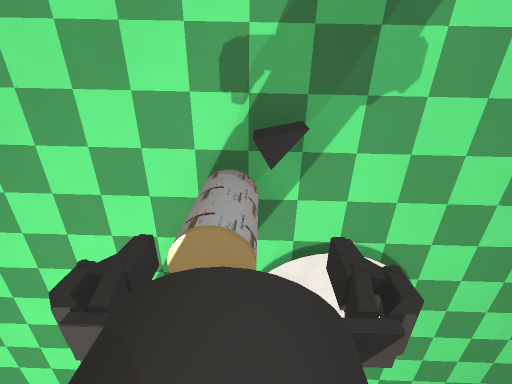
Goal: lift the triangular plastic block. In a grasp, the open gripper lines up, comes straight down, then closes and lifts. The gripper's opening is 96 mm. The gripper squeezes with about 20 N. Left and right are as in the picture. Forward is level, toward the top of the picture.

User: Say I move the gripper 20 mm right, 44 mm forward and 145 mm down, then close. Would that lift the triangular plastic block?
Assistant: Yes

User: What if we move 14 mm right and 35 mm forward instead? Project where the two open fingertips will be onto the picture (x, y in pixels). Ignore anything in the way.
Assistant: (173, 194) and (365, 196)

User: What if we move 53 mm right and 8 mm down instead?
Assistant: (250, 243) and (416, 245)

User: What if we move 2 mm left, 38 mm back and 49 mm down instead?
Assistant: (185, 249) and (305, 251)

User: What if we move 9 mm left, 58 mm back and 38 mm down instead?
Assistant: (176, 279) and (296, 281)

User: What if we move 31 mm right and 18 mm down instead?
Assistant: (216, 232) and (371, 235)

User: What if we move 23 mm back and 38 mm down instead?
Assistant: (181, 242) and (311, 244)

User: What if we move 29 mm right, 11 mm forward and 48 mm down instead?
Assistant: (219, 196) and (354, 197)

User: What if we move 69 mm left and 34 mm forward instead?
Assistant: (12, 195) and (199, 198)
